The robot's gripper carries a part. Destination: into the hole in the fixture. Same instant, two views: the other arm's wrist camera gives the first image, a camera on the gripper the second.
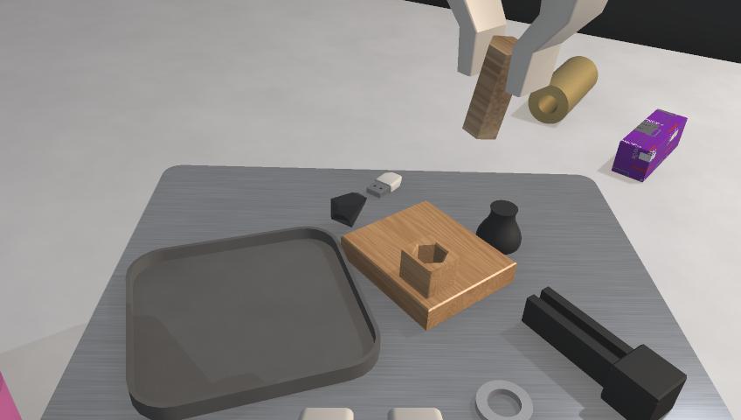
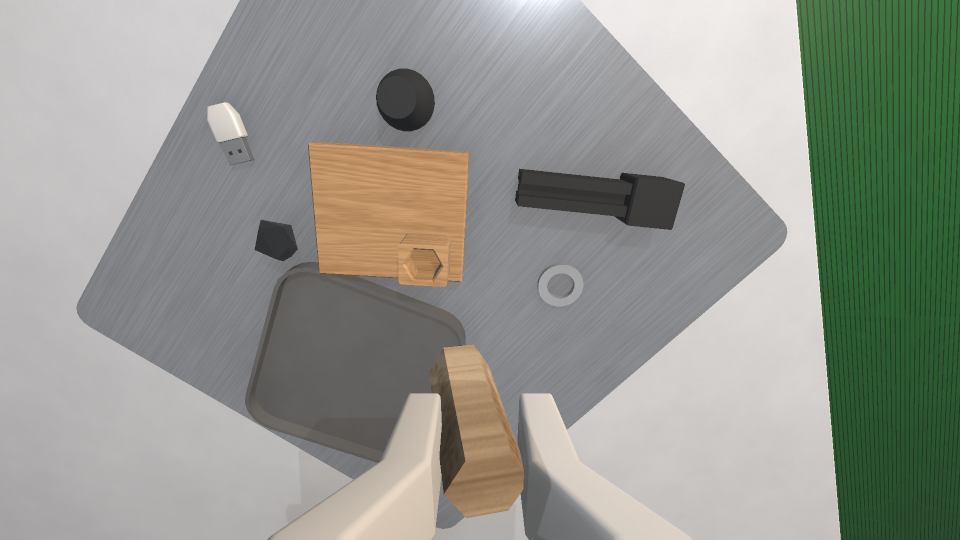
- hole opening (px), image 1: (430, 252)
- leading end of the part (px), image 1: (480, 128)
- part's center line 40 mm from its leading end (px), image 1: (508, 48)
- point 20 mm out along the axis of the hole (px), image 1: (433, 223)
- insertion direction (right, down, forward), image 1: [-0.04, 0.82, 0.57]
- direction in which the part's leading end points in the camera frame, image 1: [-0.16, 0.72, 0.67]
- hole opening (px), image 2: (423, 265)
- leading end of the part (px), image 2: (459, 368)
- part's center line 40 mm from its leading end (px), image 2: (486, 480)
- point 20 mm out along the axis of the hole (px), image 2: (417, 280)
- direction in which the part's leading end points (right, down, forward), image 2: [-0.19, -0.34, 0.92]
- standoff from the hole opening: 86 mm
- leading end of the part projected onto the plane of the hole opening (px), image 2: (467, 269)
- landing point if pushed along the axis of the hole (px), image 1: (458, 275)

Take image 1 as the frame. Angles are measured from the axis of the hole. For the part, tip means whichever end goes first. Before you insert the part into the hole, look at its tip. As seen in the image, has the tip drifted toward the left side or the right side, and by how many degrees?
The left side, 9 degrees

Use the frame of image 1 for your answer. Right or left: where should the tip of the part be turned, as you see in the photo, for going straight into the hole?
right

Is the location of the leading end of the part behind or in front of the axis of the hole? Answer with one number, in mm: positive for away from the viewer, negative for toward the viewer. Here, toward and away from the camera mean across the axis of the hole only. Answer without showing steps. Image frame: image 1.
-16

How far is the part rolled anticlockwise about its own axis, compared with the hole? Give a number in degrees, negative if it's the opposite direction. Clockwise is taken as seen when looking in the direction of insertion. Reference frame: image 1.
4

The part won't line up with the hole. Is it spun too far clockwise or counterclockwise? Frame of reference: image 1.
It's spun 4° too far counterclockwise.

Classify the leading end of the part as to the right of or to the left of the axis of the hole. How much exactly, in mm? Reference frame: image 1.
right, 17 mm

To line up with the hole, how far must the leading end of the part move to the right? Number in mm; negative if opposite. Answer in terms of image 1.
-17

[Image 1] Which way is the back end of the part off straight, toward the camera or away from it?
Toward the camera, by 7°.

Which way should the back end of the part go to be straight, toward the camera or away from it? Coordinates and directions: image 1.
Away from the camera, by 7°.

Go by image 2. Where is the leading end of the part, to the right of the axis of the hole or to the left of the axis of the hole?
right

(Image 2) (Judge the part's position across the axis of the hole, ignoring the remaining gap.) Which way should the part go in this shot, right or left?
It should go left.
